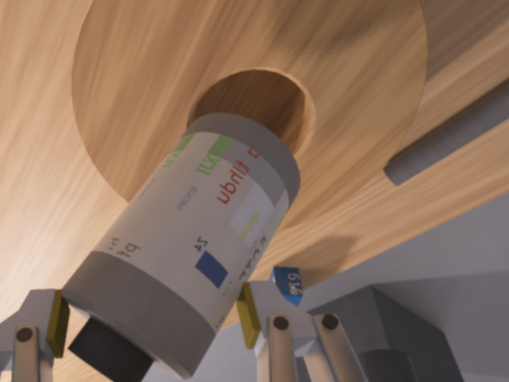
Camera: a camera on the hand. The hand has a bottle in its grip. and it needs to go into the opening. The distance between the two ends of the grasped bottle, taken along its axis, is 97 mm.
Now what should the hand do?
Tilt the bottle's tail end 29° to the right and 8° nearer to the camera, pivoting on its leading end. Shift the bottle 4.0 mm to the right and 9.2 mm further from the camera. Then guide it straight in.
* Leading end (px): (241, 163)
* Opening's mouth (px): (248, 132)
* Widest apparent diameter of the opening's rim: 123 px
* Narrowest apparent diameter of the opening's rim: 104 px
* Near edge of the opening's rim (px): (246, 72)
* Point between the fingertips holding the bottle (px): (154, 296)
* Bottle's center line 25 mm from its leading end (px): (211, 207)
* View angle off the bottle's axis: 52°
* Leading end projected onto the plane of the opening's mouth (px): (239, 116)
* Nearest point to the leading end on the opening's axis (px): (251, 180)
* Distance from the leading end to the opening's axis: 10.0 mm
